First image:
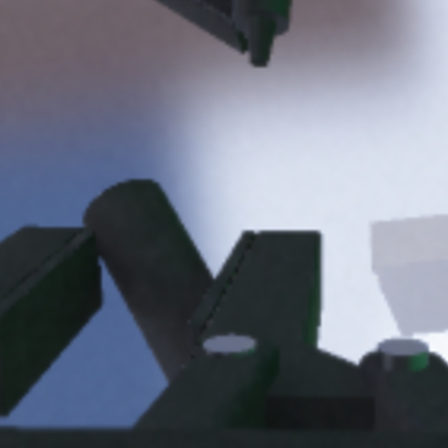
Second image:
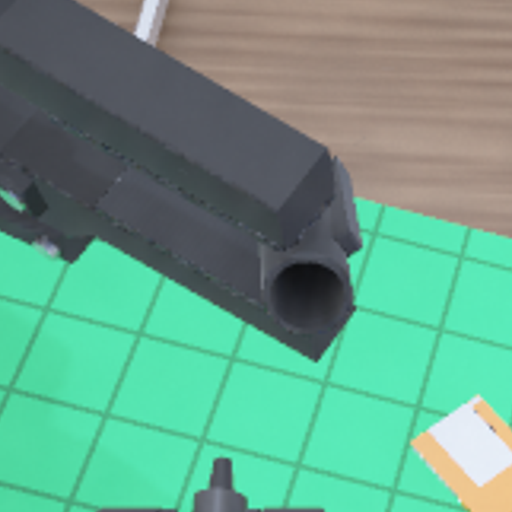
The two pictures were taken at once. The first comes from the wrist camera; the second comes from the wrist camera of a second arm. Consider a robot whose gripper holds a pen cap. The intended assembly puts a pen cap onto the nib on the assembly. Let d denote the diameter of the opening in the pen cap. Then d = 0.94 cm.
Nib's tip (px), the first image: (259,63)
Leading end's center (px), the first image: (122,206)
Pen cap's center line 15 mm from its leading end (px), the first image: (171,292)
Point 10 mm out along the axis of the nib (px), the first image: (255,136)
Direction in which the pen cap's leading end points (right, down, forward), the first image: [-0.52, -0.78, 0.36]
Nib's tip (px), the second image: (222,460)
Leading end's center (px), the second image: (307,295)
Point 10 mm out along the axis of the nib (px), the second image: (227,394)
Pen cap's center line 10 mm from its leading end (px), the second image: (304,259)
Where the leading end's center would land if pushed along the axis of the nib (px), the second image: (303,402)
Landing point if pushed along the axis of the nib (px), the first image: (131,105)

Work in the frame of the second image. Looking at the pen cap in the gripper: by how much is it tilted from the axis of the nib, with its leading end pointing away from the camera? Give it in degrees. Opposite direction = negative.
-33

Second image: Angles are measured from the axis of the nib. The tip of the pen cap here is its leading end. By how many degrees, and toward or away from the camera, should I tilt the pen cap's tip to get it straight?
33 degrees, away from the camera.

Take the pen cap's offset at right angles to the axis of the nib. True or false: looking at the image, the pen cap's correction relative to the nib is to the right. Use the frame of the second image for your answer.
False

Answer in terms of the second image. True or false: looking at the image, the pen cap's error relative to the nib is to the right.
True

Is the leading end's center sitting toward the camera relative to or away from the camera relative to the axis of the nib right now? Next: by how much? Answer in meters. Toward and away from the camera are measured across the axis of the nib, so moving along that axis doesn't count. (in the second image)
Toward, 0.022 m
